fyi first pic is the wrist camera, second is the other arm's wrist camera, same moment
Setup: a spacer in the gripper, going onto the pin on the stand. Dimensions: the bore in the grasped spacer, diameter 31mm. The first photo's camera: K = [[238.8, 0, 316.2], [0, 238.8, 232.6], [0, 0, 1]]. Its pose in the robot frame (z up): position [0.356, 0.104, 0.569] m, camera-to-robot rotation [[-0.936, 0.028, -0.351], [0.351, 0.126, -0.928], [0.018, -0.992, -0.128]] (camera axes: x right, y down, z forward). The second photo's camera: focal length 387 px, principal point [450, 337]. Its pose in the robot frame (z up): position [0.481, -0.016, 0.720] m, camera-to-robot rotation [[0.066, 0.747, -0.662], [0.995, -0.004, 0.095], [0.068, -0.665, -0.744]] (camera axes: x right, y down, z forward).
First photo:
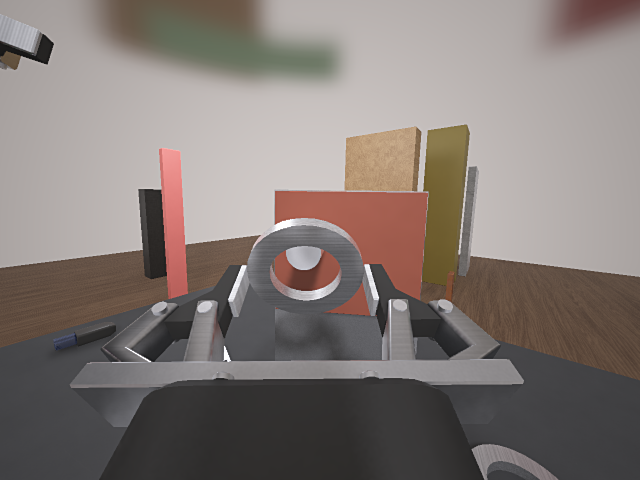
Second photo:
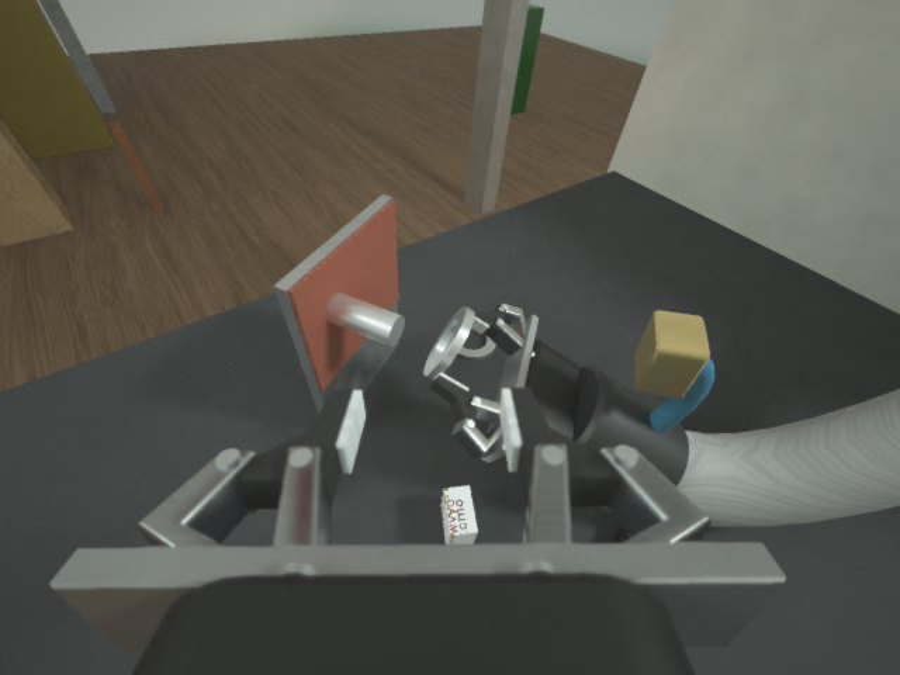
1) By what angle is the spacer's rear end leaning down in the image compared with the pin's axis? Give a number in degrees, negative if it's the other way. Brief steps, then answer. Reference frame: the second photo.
Leading end at [444, 340]
10 mm back along its center line: [457, 348]
If it were straight, that would be at [459, 345]
The difference has a component of 2.7 px down in the image
At about 1.61 px/mm, that's 2.7 / 1.61 = 1.7 mm
Its rear end leans asin(1.7 / 10) = 10° that way, so its leading end points up in the image
Answer: 10
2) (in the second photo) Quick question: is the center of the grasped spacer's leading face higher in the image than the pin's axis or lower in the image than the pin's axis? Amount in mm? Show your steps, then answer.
Leading end at [444, 340], pin at [396, 331]
Gap along the axis ≈ 29.8 mm
Pushed straight on, it lands at [401, 324]
Its miss has a component of 8.4 px up in the image
Scale that way ≈ 1.58 px/mm
Offset = 8.4 / 1.58 = 5.3 mm
Answer: 5.3 mm higher
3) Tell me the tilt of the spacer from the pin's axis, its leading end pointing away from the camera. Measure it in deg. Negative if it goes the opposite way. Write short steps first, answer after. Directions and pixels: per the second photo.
If it were straight, the spacer would be seen about 77° from end-on
It's seen about 100° from end-on
Its rear end leans 100 - 77 = 23° away from the camera, so its leading end points towards the camera
Answer: -23
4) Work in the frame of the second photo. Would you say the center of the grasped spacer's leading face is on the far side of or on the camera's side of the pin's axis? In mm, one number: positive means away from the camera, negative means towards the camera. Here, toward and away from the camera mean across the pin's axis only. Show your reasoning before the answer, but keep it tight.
The second photo: leading end at [444, 340], pin at [396, 331]
The first photo: leading end at [306, 266], pin at [303, 252]
Let g be the gap along the axis, d the offset away from the second photo's camera, and s the offset downward in the second photo
s ≈ -5.3 mm
In the second photo it looks 29.3 mm out along the axis: 0.94 g + 0.35 d = 29.3
In the first photo it looks 5.0 mm across the axis (right is positive): 0.98 d - 0.2 s = 5.0
Solving: g = 29.7 mm, d = 4.0 mm
Answer: 4.0
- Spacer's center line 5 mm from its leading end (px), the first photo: [305, 273]
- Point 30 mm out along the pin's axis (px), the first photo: [291, 266]
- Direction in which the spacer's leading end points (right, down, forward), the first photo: [0.00, -0.53, 0.85]
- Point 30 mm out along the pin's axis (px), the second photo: [440, 347]
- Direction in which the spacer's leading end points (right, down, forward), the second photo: [-0.84, -0.50, -0.19]
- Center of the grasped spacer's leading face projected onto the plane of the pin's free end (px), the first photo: [314, 252]
